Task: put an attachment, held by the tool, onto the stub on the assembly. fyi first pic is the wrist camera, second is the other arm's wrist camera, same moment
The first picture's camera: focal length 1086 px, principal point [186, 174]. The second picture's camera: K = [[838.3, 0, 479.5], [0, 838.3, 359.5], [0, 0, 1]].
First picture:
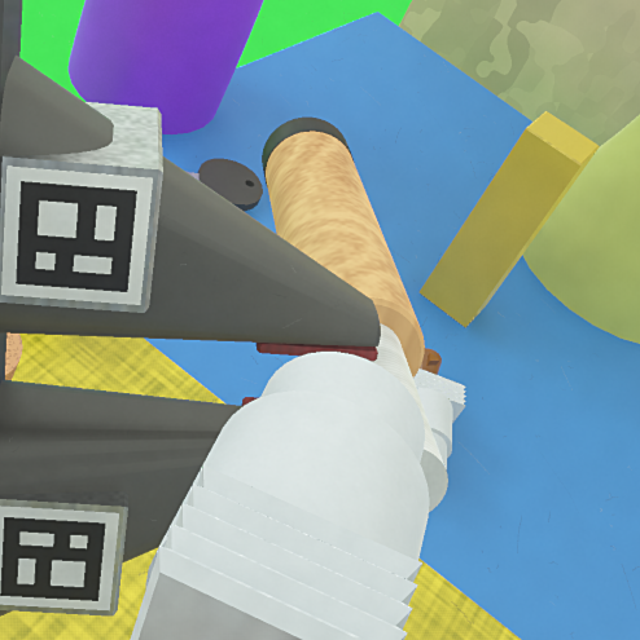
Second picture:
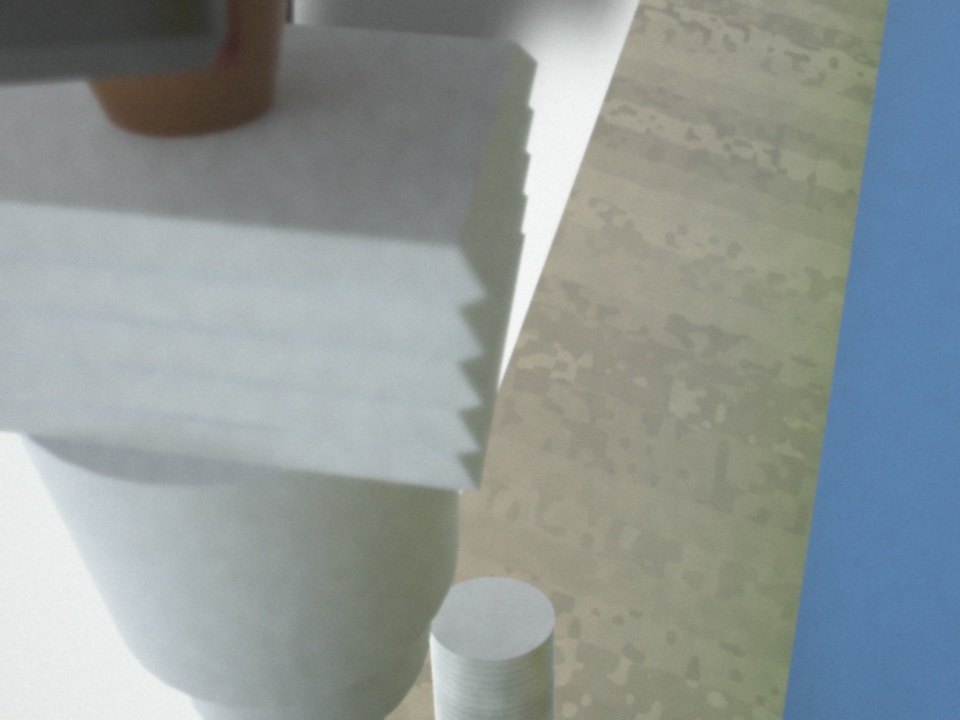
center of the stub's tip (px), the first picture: [401, 484]
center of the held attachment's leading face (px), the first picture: [341, 422]
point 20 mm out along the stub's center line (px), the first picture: [443, 626]
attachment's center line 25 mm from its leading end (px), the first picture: [272, 607]
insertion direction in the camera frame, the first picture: [-0.01, -0.38, 0.93]
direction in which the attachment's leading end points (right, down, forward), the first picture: [0.34, -0.37, 0.86]
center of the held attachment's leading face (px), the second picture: [308, 631]
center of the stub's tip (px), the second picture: [491, 615]
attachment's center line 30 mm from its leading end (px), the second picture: [225, 250]
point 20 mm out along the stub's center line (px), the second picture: [483, 383]
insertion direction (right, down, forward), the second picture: [0.03, 0.92, 0.38]
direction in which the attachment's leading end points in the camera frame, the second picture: [-0.02, 0.74, 0.67]
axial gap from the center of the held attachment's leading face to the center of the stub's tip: 7 mm
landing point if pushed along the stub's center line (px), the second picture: [319, 712]
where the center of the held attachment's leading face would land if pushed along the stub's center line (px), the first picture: [332, 382]
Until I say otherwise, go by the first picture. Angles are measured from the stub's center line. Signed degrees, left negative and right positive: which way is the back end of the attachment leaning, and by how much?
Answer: -20°
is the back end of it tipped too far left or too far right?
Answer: left
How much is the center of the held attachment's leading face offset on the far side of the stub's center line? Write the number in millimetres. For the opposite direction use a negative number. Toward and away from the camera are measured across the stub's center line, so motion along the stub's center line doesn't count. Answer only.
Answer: -15
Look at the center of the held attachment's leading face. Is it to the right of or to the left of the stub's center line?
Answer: left
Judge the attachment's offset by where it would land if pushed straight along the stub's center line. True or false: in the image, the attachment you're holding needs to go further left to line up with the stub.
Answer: False
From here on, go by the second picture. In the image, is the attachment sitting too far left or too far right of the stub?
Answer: Left
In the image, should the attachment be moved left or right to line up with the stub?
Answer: Right
